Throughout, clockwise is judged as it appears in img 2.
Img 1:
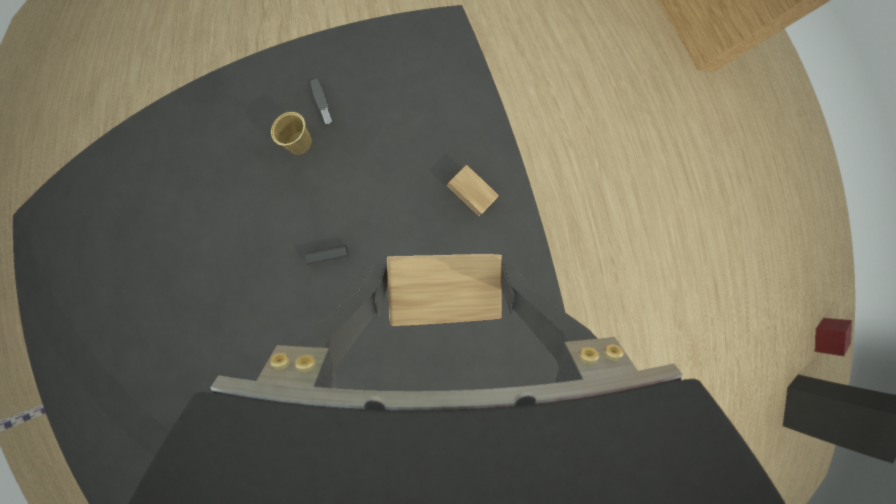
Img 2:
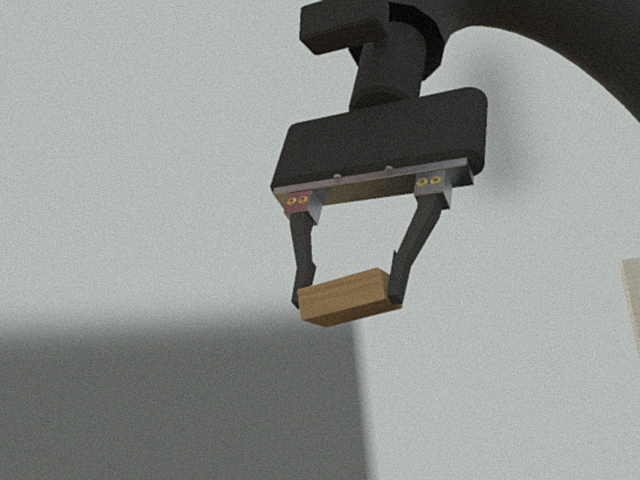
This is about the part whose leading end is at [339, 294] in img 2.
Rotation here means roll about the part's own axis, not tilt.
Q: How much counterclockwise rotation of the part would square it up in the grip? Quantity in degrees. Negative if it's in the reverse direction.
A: -11

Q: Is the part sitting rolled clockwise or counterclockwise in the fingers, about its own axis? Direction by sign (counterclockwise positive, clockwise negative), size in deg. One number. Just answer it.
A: 11
